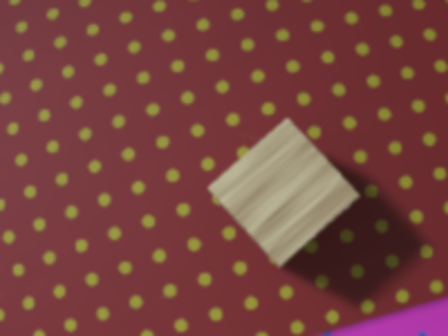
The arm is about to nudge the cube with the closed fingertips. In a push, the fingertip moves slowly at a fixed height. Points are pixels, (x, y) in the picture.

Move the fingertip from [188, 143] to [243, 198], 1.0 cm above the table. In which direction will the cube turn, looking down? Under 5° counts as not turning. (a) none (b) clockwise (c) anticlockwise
c
